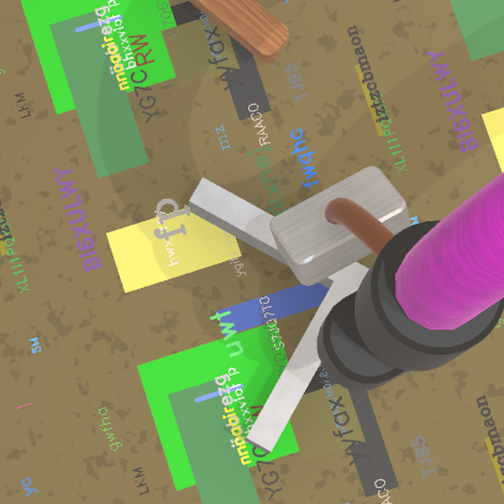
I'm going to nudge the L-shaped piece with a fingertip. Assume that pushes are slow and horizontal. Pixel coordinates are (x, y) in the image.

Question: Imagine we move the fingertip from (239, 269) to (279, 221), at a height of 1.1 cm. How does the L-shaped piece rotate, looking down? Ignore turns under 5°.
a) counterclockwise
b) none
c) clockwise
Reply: c
